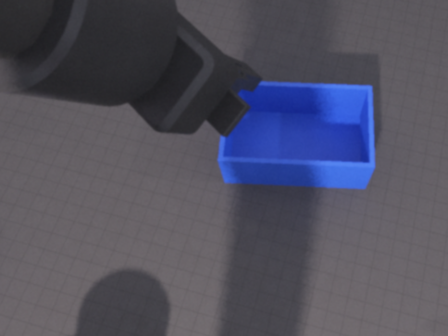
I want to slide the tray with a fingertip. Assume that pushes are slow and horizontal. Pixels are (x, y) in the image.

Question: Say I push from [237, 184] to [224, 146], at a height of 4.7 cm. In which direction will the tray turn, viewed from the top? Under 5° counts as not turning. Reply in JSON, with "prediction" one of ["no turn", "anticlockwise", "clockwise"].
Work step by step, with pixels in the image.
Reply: In the image, it goes mostly up.
The center of mass is at [296, 138]. Projected to the push's height, it's at [297, 126].
The push's line passes left of the center of mass.
Pushing up, left of the center of mass, turns it clockwise.
Answer: {"prediction": "clockwise"}
